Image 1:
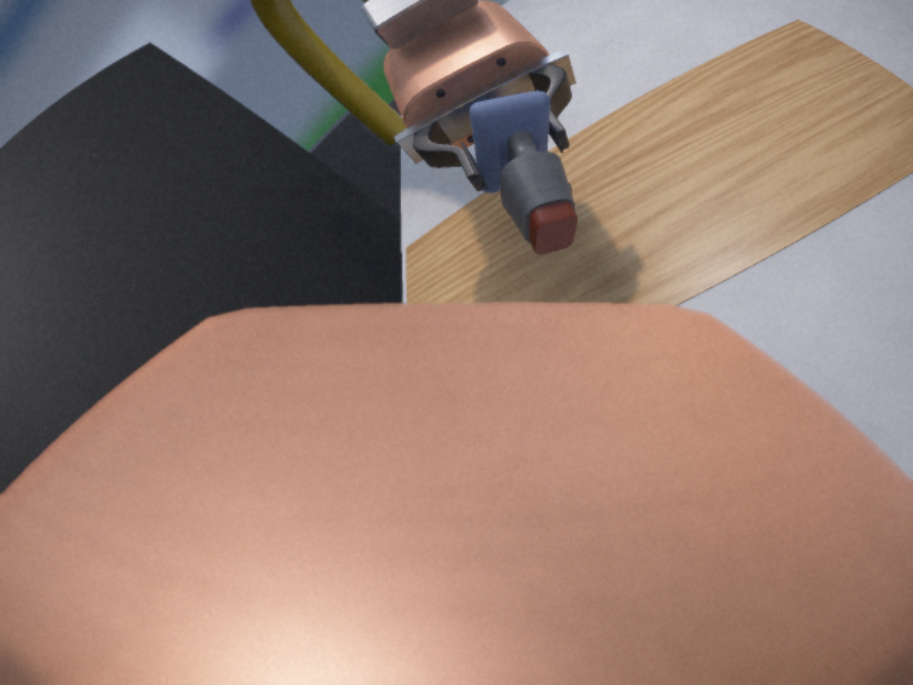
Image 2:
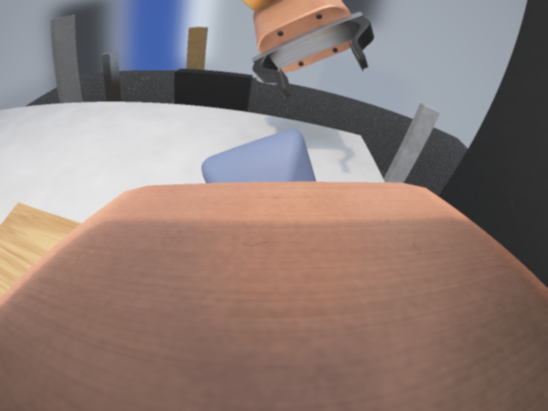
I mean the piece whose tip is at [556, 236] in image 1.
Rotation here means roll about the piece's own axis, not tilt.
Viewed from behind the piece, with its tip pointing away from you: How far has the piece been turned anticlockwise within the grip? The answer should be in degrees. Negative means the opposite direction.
18

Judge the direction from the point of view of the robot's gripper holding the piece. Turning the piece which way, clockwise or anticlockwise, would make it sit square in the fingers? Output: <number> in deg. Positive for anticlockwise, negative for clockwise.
-18
